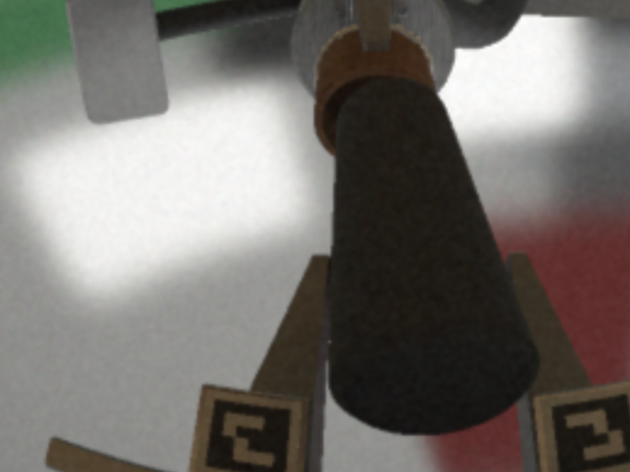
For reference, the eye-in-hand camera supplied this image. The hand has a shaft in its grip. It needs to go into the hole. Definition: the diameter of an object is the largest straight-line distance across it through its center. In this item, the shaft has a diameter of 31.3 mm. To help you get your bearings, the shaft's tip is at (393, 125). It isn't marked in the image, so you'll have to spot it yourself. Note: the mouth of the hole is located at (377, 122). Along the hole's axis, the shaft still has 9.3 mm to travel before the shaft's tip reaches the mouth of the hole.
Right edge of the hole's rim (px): (433, 116)
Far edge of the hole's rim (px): (382, 164)
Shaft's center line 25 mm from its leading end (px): (400, 172)
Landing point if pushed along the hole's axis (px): (390, 107)
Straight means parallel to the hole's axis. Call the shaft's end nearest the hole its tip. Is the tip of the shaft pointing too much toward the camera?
No
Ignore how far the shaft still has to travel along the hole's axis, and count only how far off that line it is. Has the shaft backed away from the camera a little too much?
No
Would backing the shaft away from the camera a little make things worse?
No
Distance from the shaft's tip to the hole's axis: 6.6 mm
